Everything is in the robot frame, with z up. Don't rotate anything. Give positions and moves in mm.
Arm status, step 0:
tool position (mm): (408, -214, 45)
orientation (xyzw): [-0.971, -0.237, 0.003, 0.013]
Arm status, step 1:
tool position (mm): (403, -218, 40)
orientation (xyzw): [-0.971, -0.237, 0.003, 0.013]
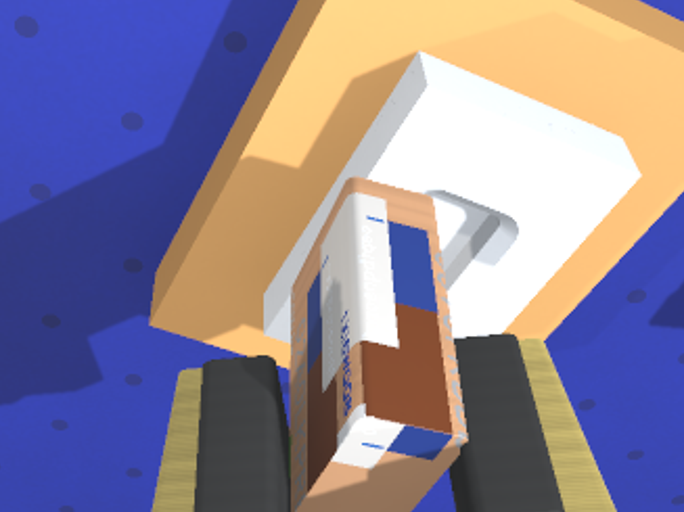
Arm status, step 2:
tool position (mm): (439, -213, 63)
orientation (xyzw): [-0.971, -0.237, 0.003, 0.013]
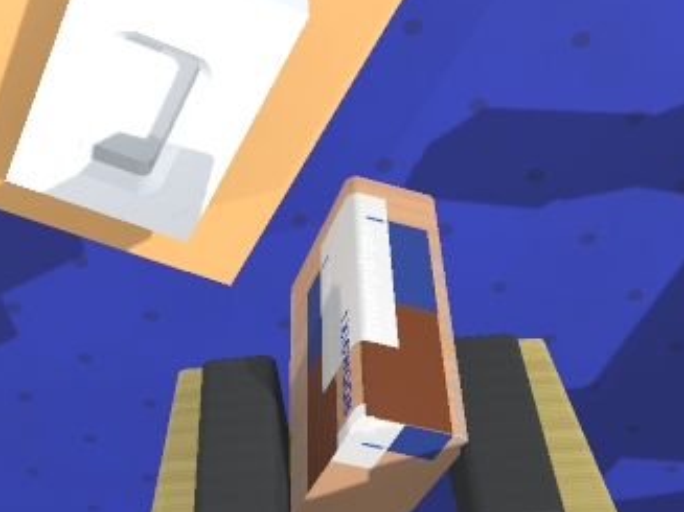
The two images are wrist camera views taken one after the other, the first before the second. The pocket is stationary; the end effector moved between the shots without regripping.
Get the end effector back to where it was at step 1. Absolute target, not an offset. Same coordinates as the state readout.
(403, -218, 40)

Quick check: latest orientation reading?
[-0.971, -0.237, 0.003, 0.013]
